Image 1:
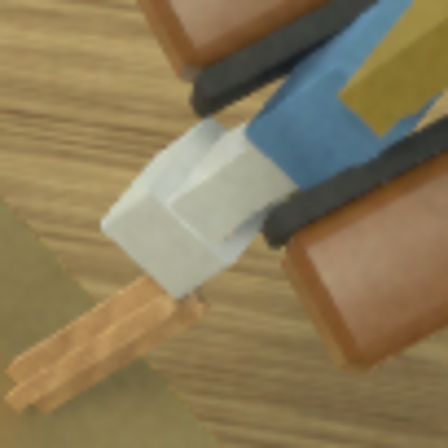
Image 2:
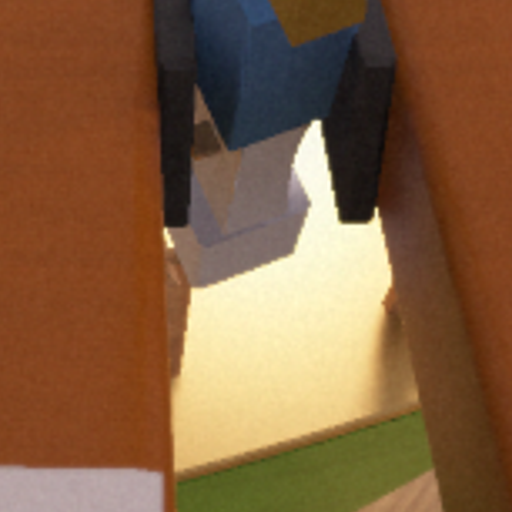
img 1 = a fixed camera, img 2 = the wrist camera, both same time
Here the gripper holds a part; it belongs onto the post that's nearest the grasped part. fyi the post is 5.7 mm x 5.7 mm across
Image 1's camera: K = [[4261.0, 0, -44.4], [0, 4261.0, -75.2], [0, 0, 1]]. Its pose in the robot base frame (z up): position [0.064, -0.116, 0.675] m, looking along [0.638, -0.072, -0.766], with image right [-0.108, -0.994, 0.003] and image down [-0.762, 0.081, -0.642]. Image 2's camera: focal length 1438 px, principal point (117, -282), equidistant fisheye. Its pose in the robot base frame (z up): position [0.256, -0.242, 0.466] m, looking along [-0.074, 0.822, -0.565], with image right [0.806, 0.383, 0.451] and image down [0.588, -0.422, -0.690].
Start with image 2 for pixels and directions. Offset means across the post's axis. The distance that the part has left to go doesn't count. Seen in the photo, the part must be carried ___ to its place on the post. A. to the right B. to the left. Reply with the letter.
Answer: B
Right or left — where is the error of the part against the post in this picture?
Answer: Right
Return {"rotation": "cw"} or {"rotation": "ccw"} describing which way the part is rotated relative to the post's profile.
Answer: {"rotation": "ccw"}
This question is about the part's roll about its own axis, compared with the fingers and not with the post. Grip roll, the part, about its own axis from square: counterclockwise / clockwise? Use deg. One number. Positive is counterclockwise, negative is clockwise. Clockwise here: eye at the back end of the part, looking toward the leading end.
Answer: +21
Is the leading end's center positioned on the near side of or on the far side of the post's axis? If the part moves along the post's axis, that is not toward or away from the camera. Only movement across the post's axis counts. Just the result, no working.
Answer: far side
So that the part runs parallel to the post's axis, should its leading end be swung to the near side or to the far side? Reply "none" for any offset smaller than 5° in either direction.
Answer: none
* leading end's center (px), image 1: (168, 226)
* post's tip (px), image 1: (188, 286)
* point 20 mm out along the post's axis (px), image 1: (284, 225)
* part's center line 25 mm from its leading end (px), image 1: (290, 140)
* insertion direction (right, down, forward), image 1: [-0.36, 0.33, 0.87]
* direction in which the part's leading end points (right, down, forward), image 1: [-0.36, 0.35, 0.87]
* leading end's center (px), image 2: (224, 226)
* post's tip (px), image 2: (162, 256)
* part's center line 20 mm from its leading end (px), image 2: (244, 128)
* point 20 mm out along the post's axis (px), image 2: (169, 163)
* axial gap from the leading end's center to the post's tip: 4.1 mm
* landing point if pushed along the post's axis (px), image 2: (221, 243)
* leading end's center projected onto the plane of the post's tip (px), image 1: (149, 239)
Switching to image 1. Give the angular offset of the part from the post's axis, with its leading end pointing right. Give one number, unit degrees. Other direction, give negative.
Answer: 0
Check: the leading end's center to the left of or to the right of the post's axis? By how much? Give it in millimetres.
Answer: 3.7 mm left
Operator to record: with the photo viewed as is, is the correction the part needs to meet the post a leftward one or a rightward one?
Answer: Rightward
